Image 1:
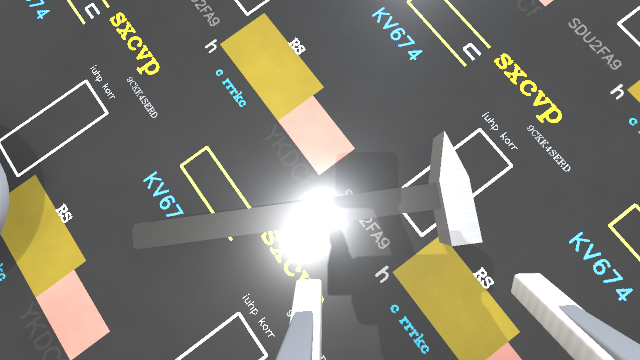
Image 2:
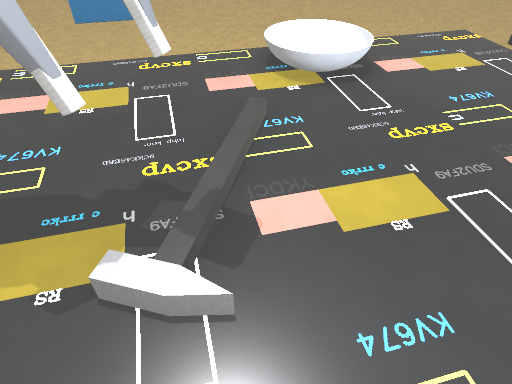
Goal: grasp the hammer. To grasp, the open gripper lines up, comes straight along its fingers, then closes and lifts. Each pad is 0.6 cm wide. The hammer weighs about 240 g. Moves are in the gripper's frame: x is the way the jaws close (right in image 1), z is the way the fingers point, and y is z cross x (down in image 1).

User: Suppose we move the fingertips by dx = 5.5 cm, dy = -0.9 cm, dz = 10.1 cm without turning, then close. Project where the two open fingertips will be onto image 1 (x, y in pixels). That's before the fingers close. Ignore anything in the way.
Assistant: [400, 176] and [496, 172]

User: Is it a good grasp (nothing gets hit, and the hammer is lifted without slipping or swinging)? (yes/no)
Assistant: yes

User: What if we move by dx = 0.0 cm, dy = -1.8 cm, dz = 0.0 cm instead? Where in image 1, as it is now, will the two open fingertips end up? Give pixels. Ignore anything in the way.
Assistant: [319, 243] and [521, 237]

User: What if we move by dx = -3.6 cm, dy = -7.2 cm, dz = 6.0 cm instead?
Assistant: [245, 88] and [380, 80]
